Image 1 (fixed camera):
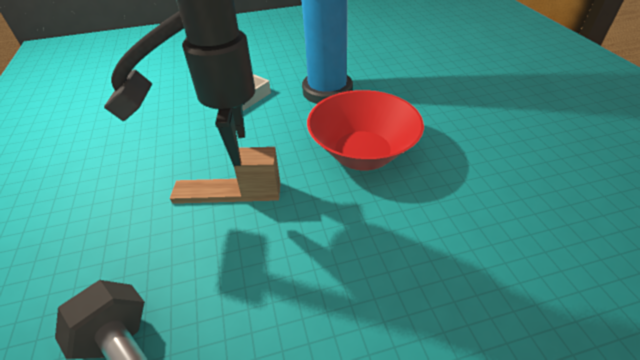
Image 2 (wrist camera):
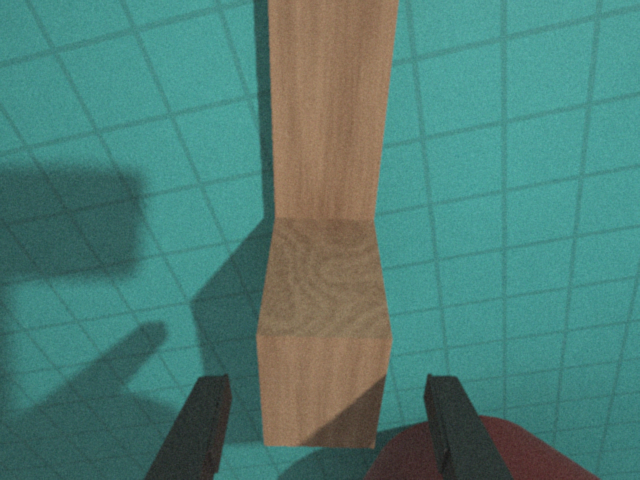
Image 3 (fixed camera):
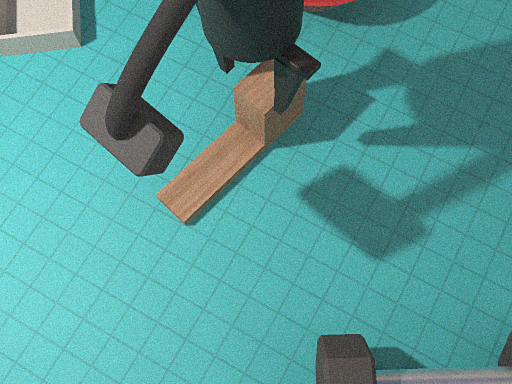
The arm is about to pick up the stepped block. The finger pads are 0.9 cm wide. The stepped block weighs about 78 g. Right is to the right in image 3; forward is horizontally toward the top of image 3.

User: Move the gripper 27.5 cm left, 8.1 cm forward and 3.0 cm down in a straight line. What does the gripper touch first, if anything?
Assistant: Nothing
